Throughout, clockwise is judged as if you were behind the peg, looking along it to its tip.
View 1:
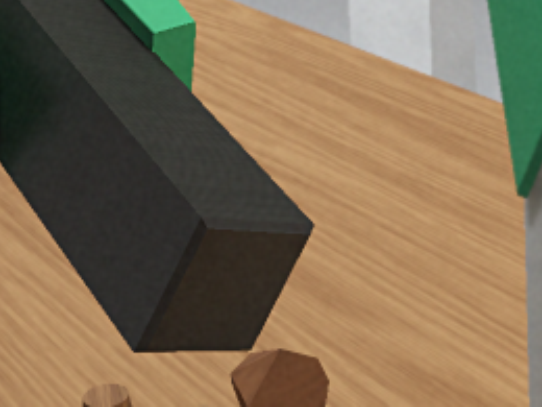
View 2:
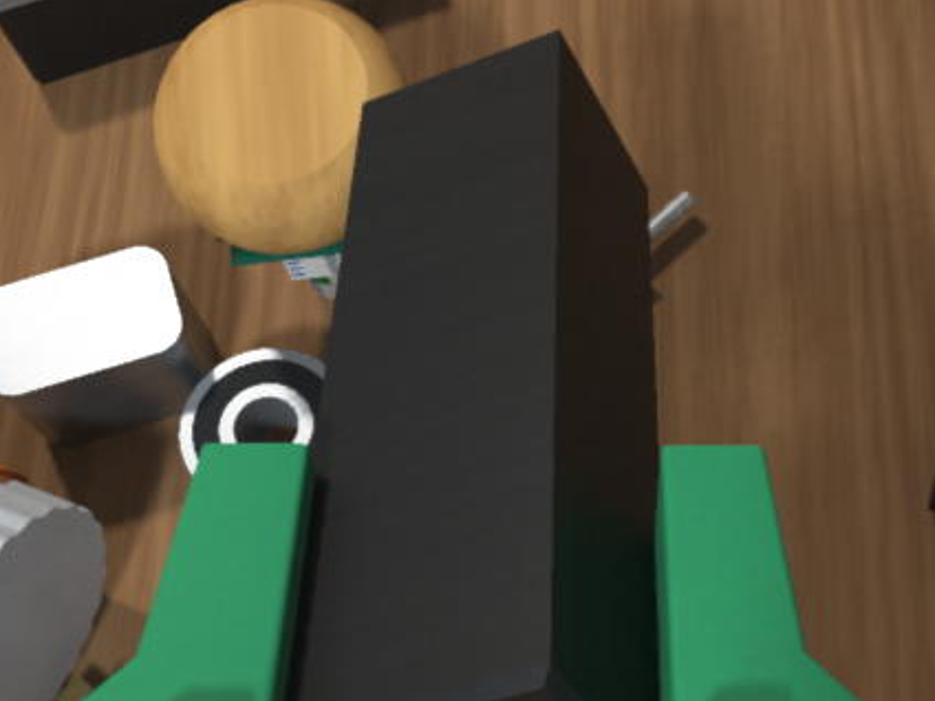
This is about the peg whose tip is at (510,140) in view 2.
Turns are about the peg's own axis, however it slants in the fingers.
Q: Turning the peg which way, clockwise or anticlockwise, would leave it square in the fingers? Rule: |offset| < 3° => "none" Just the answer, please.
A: Clockwise
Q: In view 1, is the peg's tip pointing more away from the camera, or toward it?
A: Toward
